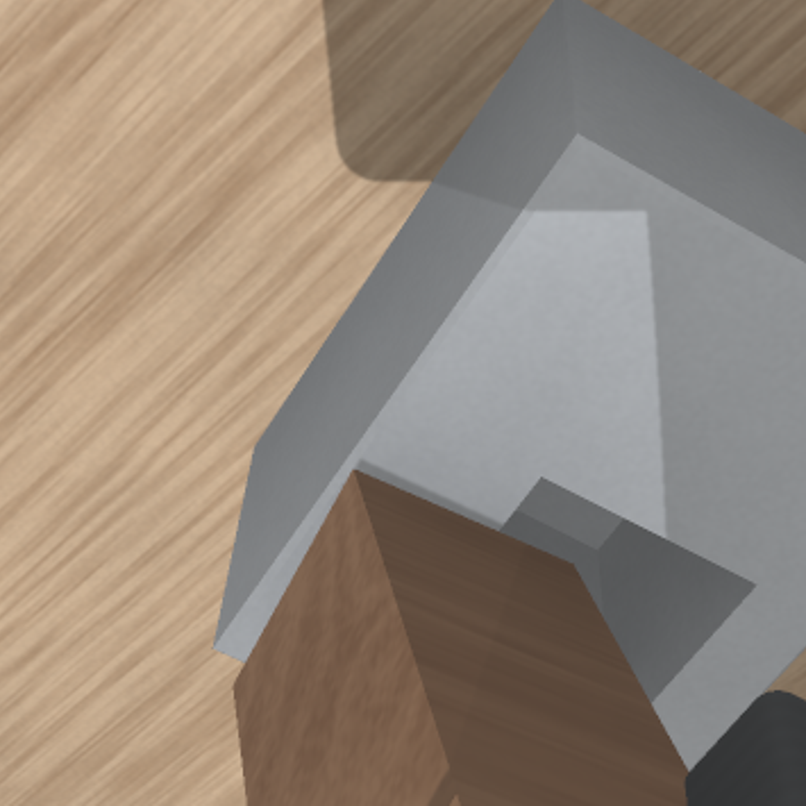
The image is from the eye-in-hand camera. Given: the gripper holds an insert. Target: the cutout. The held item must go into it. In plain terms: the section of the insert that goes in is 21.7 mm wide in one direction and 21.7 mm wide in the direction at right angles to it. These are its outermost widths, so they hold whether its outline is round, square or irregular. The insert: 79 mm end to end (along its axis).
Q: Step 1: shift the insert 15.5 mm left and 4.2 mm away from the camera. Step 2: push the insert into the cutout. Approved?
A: Not yet. That move goes the wrong way. Swing the insert's rear end 12° left and 13° away from the camera, pivoting on its tip. Move the insert 15.5 mm right and 4.2 mm away from the camera. Then slide it straight in.
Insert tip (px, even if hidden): (402, 617)
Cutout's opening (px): (580, 617)
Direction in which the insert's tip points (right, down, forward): [-0.20, -0.28, 0.94]
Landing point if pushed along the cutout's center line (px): (405, 581)
